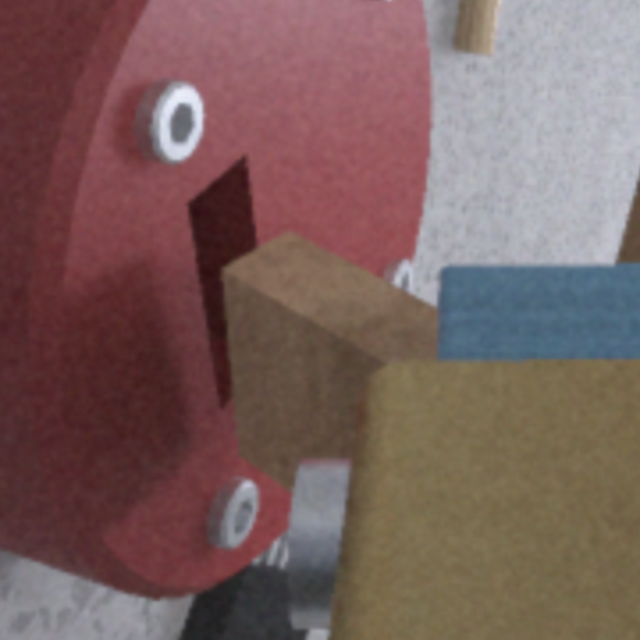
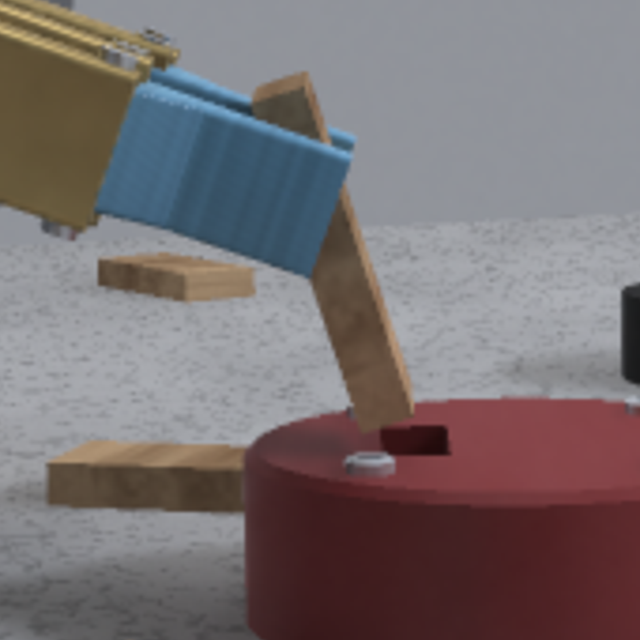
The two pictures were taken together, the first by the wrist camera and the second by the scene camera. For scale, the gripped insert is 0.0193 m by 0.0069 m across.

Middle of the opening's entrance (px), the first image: (233, 284)
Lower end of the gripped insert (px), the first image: (263, 345)
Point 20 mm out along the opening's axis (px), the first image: (451, 333)
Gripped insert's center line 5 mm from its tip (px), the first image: (306, 372)
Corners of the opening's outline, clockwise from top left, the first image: (187, 203), (246, 153), (270, 350), (220, 411)
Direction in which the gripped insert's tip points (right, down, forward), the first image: [-0.80, -0.32, 0.52]
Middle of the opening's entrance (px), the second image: (415, 440)
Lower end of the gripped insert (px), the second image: (387, 408)
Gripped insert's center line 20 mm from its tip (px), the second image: (337, 261)
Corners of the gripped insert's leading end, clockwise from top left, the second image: (361, 400), (412, 384), (414, 417), (361, 434)
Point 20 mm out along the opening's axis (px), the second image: (412, 285)
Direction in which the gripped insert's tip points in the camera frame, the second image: [0.31, 0.93, 0.19]
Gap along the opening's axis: 4.7 mm
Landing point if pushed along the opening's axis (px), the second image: (388, 444)
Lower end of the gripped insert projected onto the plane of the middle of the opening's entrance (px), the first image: (214, 334)
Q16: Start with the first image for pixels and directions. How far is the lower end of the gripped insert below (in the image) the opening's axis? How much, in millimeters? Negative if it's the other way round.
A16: 4.3
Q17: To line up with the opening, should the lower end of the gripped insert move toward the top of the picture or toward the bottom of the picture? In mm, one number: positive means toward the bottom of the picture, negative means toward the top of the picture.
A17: -4.3
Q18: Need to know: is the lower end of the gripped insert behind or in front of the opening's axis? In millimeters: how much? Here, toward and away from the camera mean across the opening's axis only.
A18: 0.8 mm in front
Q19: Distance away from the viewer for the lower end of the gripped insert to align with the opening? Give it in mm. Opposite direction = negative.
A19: 0.8
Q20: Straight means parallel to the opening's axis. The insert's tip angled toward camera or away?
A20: away
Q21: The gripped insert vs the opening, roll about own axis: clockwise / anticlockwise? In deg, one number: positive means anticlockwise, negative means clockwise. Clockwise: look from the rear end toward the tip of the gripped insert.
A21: -1
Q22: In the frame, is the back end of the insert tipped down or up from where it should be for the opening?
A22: down
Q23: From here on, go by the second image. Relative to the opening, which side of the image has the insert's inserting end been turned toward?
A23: Right
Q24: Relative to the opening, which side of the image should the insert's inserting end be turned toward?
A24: Left
